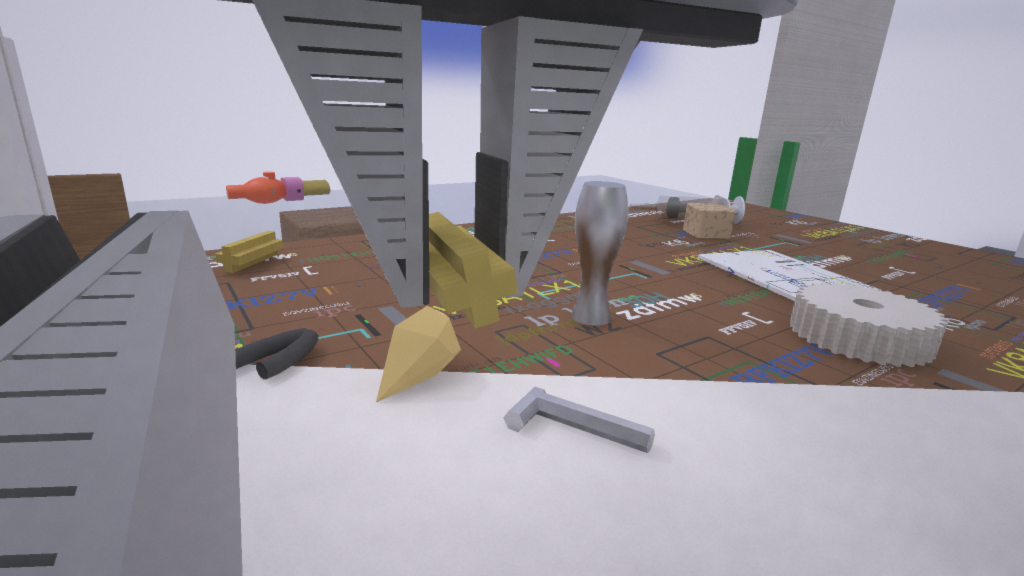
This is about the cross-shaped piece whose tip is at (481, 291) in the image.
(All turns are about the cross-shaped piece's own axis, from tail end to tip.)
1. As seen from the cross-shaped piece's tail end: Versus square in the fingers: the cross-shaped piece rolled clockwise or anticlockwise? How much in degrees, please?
Clockwise, 12°
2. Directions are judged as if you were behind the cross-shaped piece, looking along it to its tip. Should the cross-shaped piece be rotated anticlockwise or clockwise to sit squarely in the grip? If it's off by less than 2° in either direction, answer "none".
Anticlockwise
